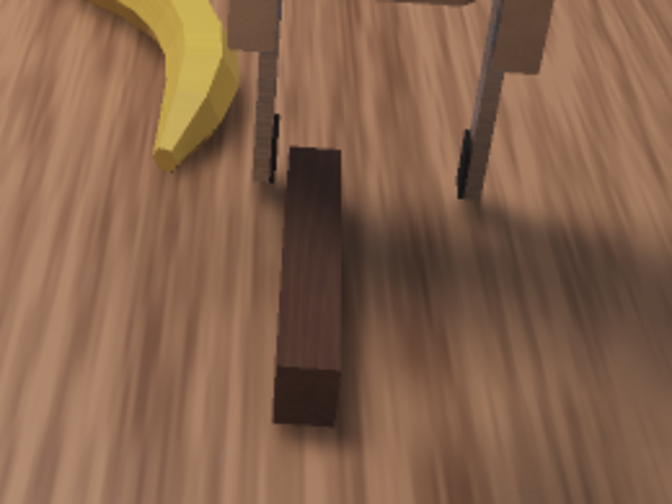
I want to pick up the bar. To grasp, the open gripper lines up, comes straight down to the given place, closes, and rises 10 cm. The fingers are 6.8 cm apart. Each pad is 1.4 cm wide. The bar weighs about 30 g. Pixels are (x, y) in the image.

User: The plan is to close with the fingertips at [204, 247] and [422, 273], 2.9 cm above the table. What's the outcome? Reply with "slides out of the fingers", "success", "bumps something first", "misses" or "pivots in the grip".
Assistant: misses
